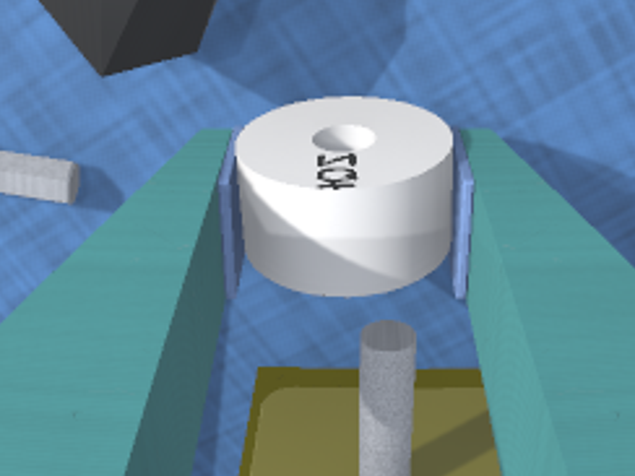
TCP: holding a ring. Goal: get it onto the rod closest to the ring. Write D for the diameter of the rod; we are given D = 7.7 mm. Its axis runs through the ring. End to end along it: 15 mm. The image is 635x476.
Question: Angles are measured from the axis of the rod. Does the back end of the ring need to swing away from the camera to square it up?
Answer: Yes

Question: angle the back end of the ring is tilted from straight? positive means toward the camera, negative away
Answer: +3°

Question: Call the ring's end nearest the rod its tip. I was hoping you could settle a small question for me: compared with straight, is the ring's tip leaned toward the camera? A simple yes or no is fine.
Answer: No

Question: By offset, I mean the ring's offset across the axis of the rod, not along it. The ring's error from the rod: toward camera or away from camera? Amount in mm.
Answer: Away from camera, 4 mm.

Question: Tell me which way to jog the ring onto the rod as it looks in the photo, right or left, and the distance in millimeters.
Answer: Right, 6 millimeters

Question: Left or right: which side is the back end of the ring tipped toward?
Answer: Left
